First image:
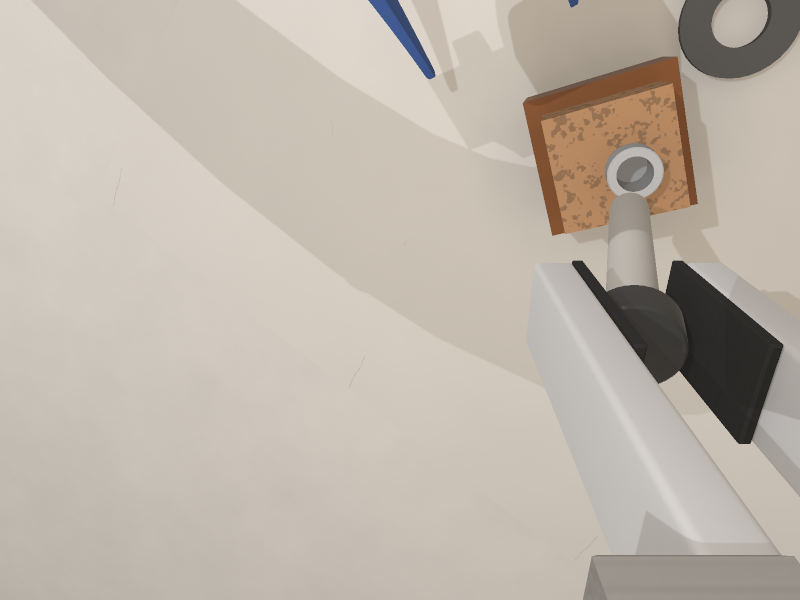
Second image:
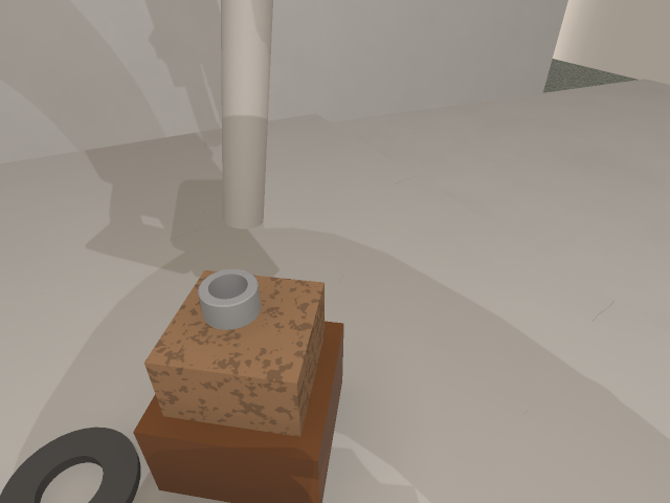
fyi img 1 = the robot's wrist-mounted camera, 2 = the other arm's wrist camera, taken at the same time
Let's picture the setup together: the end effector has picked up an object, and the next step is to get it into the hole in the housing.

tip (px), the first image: [629, 210]
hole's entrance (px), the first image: [635, 174]
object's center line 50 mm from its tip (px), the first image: [631, 281]
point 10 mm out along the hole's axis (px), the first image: [638, 179]
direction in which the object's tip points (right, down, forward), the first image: [0.32, -0.48, 0.82]
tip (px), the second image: [243, 219]
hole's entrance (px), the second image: [228, 286]
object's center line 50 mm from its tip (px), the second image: [246, 27]
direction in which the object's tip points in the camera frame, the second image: [-0.12, 0.85, 0.51]
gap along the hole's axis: 20.5 mm
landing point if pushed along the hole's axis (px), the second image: [250, 274]
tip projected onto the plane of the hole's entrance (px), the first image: [622, 196]
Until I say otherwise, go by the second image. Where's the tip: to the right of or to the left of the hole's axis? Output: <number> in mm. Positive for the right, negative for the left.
+7.3
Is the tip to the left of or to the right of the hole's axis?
right
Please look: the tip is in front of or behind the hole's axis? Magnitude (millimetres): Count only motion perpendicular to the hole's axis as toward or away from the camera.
behind, 3.8 mm
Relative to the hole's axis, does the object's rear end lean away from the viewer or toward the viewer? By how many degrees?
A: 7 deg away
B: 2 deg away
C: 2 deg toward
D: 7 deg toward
B
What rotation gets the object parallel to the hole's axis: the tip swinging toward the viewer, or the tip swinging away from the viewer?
away
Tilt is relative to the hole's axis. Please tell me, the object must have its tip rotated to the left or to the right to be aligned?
To the right.
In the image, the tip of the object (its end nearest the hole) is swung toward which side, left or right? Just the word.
left
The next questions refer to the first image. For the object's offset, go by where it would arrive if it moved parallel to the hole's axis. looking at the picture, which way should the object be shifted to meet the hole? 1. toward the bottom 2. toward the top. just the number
2
